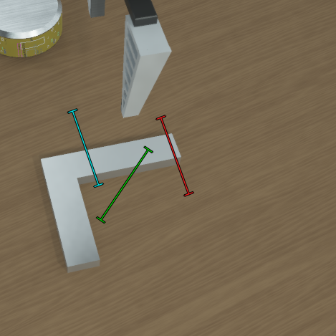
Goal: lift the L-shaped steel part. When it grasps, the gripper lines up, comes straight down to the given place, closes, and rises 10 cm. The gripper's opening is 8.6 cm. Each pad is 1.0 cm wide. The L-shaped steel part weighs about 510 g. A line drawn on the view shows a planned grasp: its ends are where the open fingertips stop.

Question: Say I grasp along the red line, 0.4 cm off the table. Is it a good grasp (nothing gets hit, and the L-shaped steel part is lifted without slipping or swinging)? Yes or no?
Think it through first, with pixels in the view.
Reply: Open fingertips: (160, 117) and (188, 193)
Way in: clear.
The fingers overlap it by 0.8 cm from their tips.
Width at the pads: 2.6 cm
Once gripped, the pads press on it head-on.
Weight: about 510 g
Center of mass: (96, 185), 8.1 cm horizontally from the middle of where it's gripped
That's more twist than the pads can resist.
Answer: No
